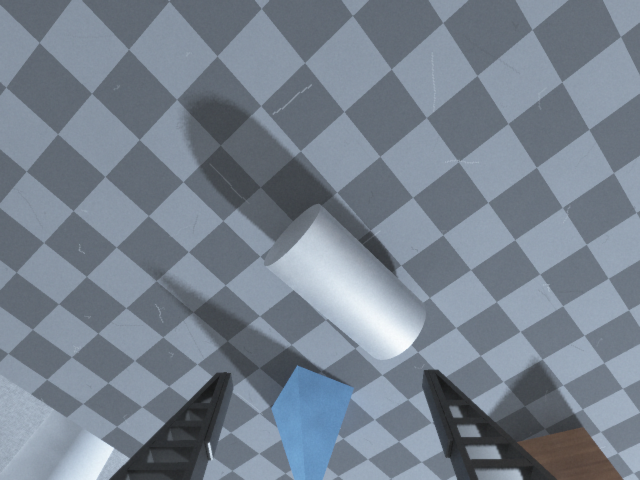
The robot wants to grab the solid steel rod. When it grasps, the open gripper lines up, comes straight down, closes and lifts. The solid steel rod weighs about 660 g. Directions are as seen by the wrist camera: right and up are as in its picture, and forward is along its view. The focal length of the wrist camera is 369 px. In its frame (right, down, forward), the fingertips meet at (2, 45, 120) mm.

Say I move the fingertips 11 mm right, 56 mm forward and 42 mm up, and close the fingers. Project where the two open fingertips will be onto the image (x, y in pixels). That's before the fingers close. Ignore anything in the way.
(283, 248) and (413, 246)

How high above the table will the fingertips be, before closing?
17 mm

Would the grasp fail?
Yes.
